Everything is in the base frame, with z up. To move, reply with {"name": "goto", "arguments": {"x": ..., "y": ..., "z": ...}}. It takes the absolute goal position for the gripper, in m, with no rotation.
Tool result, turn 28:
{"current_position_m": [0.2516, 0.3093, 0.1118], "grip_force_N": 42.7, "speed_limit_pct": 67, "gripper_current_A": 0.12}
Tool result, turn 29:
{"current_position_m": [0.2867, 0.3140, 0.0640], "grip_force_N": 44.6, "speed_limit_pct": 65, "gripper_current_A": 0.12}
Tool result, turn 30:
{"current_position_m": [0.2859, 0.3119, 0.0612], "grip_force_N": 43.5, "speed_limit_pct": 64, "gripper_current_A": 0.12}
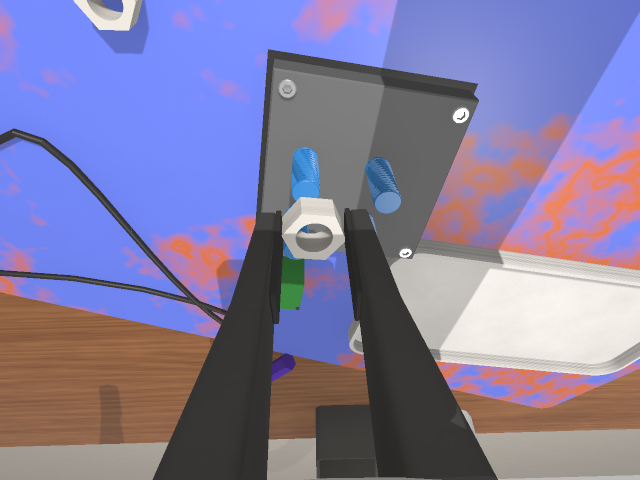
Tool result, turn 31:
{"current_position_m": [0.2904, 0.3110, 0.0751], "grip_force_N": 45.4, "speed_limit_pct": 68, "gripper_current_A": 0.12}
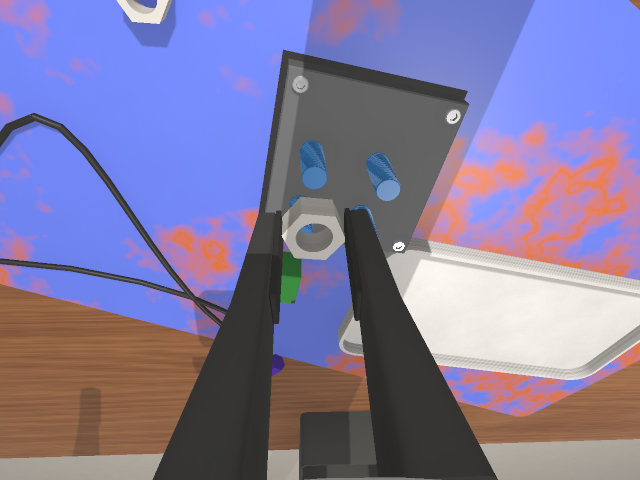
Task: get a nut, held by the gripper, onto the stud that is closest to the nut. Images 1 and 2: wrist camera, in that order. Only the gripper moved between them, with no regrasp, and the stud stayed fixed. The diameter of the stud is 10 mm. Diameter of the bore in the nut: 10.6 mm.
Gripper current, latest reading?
0.12 A
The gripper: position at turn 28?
[0.2516, 0.3093, 0.1118]
